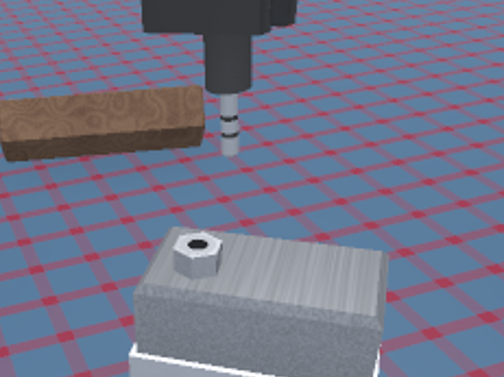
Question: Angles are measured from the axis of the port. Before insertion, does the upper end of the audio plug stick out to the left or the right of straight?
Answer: left
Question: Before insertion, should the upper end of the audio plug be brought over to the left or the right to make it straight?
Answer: right
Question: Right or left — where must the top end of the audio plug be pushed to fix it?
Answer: It must be pushed to the right.
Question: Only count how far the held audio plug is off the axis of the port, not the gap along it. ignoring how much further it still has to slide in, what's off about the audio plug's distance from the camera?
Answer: it's too far
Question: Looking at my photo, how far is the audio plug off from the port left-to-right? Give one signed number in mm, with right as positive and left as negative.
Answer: +6.1 mm
